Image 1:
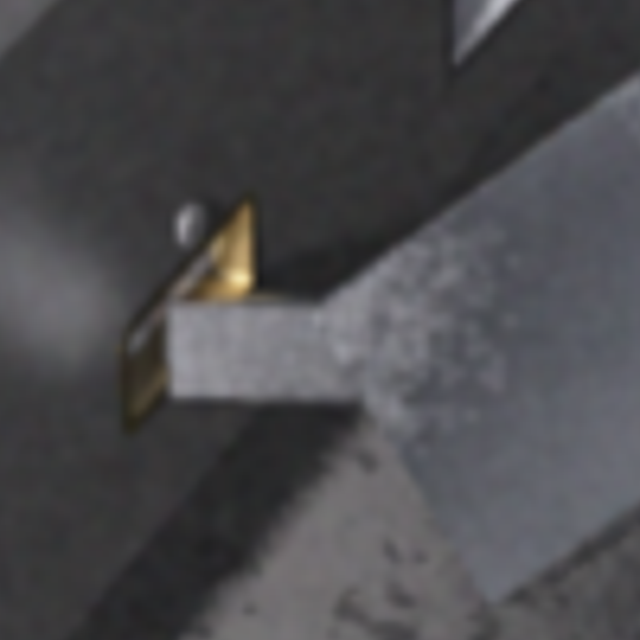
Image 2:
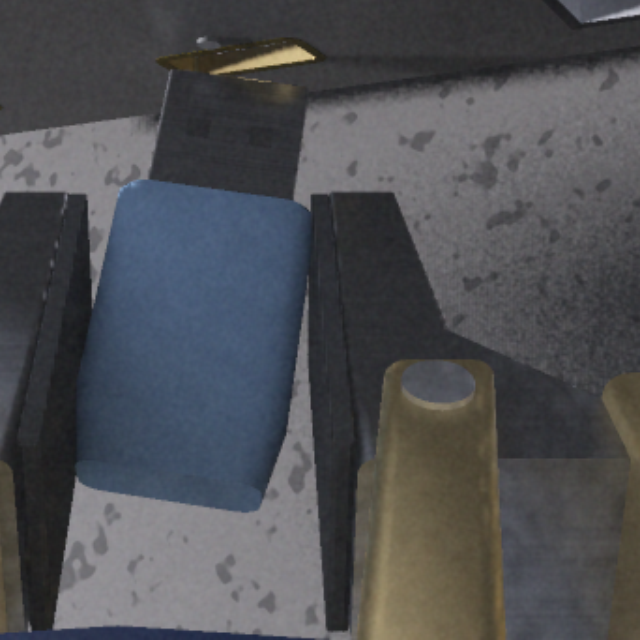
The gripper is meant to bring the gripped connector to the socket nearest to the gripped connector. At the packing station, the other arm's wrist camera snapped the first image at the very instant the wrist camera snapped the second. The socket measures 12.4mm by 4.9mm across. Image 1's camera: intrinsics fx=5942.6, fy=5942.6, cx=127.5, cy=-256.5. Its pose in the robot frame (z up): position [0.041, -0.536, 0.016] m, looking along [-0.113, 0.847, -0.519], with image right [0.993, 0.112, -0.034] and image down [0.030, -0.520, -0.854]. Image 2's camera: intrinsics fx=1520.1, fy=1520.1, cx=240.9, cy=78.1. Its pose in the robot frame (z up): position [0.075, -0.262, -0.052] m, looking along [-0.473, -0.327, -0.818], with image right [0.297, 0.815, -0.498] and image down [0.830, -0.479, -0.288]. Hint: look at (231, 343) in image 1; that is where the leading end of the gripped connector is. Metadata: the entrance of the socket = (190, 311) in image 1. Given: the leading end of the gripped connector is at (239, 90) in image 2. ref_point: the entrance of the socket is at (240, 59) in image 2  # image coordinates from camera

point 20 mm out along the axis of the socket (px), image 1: (563, 423)
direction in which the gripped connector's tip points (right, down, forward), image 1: [-0.84, 0.04, 0.53]
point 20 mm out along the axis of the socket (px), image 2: (232, 289)
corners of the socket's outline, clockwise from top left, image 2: (164, 60), (290, 40), (317, 58), (194, 77)
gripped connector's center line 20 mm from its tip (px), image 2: (201, 298)
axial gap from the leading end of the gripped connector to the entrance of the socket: 2.5 mm
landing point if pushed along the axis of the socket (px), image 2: (240, 63)
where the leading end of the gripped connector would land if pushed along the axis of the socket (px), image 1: (186, 329)

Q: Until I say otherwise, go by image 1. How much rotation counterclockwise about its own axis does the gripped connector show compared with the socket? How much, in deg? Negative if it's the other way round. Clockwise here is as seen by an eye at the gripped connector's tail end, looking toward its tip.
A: -30

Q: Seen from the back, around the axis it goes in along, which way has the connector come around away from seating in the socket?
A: Clockwise

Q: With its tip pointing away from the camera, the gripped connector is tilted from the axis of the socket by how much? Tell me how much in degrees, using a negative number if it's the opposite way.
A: 10

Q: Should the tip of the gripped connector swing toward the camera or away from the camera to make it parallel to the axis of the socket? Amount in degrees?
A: 10° toward

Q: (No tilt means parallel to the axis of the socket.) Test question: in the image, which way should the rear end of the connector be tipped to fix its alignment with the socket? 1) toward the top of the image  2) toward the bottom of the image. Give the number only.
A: 2

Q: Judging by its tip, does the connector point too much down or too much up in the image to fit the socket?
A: down

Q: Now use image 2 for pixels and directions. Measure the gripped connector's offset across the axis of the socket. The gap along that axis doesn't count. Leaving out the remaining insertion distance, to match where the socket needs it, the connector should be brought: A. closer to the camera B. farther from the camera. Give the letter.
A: A

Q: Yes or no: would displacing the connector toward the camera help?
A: Yes
